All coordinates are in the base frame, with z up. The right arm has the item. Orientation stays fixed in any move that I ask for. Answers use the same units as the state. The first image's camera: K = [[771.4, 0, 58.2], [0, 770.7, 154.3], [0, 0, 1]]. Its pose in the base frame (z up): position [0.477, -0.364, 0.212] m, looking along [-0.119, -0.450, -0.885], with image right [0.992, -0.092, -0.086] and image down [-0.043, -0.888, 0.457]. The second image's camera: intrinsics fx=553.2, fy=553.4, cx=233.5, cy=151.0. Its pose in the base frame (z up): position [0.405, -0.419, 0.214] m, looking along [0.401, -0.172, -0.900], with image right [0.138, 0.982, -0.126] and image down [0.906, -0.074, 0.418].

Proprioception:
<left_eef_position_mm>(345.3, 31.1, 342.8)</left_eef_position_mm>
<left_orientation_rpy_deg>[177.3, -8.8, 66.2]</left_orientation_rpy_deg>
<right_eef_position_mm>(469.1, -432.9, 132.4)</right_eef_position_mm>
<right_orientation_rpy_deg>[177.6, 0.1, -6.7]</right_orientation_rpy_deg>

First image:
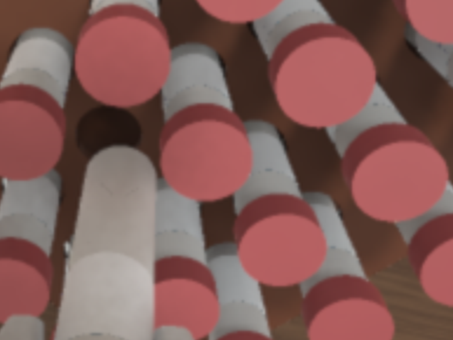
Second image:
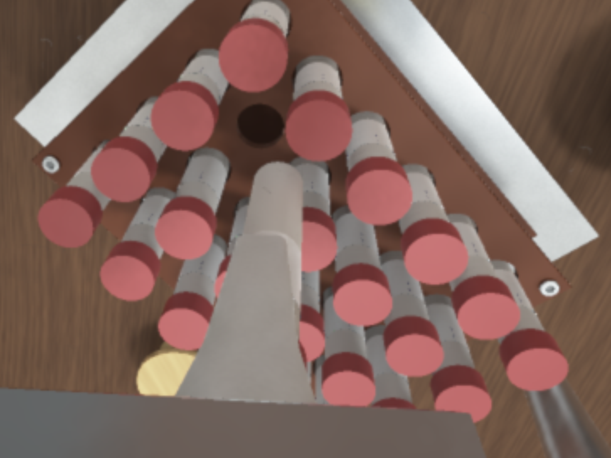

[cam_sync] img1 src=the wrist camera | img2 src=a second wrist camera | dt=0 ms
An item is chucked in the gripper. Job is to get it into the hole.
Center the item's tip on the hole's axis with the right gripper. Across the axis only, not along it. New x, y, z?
(465.4, -439.9, 132.4)
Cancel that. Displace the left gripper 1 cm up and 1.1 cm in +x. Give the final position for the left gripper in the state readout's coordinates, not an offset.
(356.3, 31.1, 352.8)
